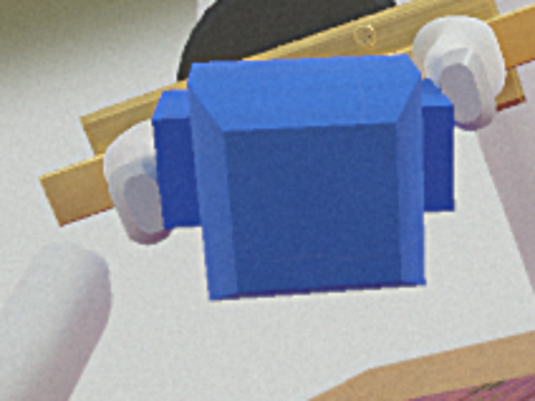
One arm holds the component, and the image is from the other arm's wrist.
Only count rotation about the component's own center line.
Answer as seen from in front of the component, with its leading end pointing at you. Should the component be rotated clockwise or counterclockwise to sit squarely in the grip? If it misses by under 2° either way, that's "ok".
counterclockwise
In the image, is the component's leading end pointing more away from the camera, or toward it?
toward
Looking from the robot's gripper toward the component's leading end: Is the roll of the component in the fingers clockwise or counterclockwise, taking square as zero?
counterclockwise
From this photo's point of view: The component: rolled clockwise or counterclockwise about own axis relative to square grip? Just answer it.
clockwise
